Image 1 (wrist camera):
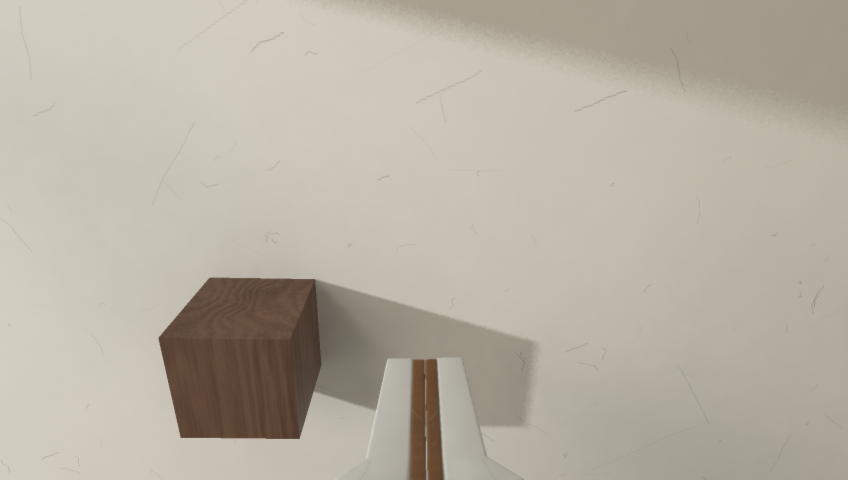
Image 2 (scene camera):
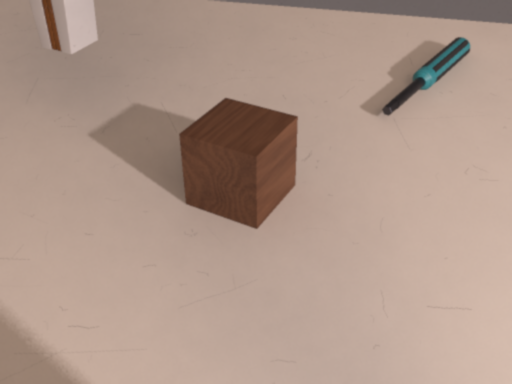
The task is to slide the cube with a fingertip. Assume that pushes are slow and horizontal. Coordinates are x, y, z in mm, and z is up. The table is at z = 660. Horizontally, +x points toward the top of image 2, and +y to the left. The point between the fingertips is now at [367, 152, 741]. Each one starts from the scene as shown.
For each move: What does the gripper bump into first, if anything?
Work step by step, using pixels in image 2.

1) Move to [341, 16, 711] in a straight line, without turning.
Path of the gripper's tip: [70, 43] to [392, 133]
Height above the table: 81 mm to 51 mm
Nothing is in the way.
Answer: Nothing

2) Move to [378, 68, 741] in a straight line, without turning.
Path of the gripper's tip: [70, 43] to [266, 31]
Height above the table: 81 mm to 81 mm
Nothing is in the way.
Answer: Nothing
